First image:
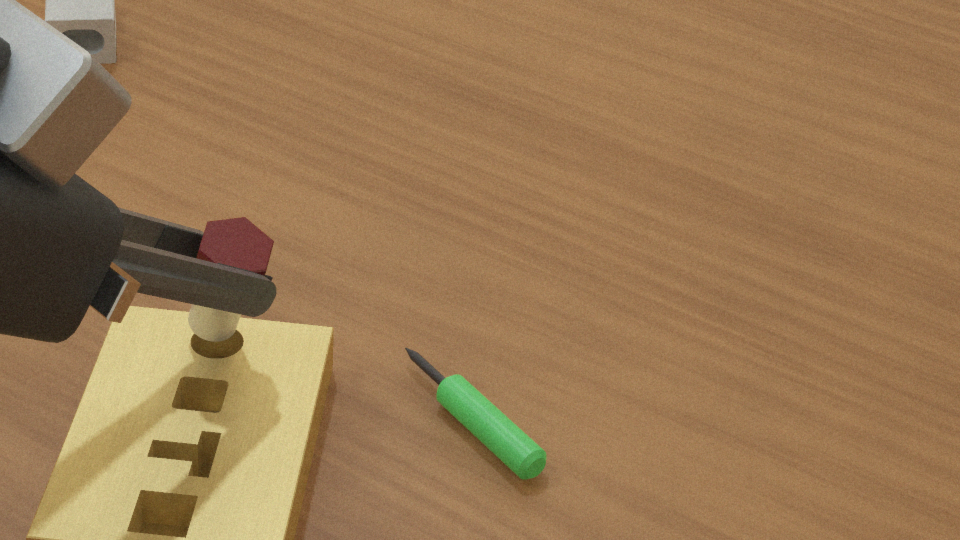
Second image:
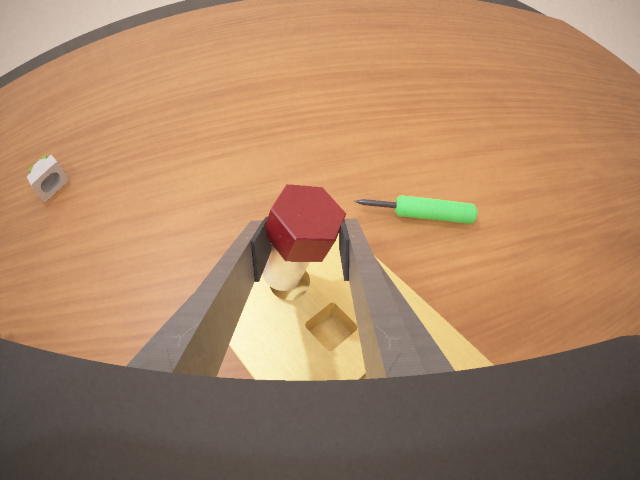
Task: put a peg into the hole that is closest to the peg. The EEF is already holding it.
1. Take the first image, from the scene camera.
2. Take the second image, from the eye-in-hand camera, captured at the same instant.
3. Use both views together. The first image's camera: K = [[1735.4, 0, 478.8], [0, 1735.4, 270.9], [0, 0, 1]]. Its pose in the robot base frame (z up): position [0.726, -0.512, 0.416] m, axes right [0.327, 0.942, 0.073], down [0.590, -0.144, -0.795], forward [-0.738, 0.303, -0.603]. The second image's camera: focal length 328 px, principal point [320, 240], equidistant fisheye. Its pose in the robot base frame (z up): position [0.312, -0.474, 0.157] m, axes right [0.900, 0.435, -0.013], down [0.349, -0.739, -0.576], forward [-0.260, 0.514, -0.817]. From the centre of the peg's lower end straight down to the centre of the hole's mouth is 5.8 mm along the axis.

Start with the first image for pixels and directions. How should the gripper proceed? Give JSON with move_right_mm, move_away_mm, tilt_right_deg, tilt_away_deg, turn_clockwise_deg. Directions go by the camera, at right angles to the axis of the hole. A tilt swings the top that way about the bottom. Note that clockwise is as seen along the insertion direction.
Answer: {"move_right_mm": 1.6, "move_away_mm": -2.9, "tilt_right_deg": -11, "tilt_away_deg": 15, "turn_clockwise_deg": 0}
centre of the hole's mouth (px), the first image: [217, 341]
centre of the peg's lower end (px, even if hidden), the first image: [212, 323]
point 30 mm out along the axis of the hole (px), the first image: [215, 272]
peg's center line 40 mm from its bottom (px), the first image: [234, 252]
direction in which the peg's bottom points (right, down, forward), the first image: [-0.30, 0.60, 0.74]
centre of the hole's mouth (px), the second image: [289, 281]
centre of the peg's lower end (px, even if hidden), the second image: [280, 274]
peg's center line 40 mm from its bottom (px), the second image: [306, 217]
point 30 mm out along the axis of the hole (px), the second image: [282, 242]
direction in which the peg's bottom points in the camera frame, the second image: [-0.31, 0.55, 0.78]
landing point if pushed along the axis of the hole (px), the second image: [282, 280]
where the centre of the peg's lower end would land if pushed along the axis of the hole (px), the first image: [212, 336]

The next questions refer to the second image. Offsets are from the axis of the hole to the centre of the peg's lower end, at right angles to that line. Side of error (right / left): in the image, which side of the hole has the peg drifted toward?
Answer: Left

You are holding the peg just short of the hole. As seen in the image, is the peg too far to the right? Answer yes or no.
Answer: No
